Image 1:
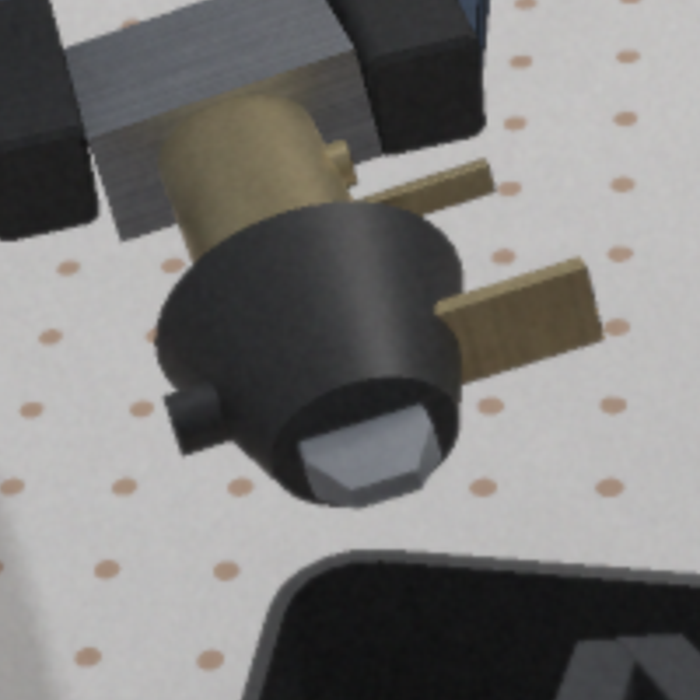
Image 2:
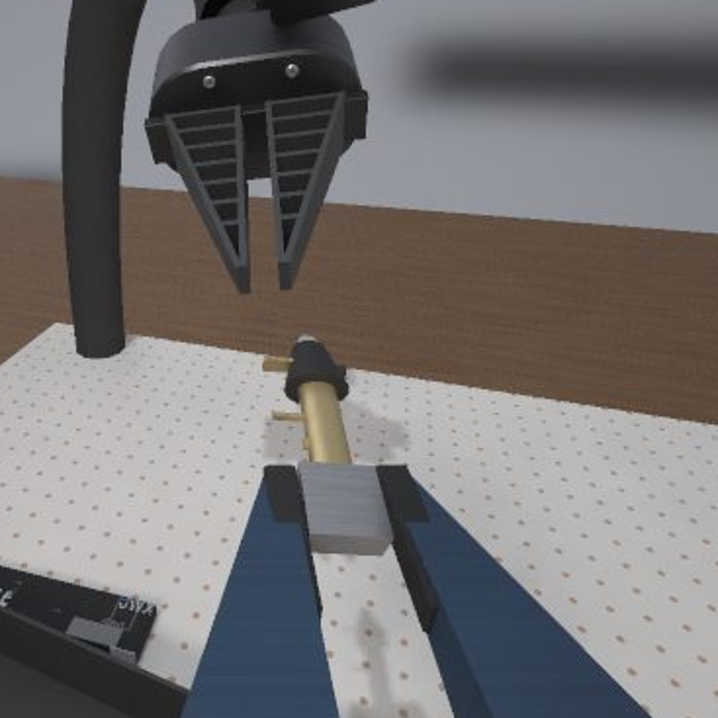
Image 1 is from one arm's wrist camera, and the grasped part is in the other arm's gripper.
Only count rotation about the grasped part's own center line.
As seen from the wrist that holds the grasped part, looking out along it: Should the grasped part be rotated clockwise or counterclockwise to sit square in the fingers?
Counterclockwise
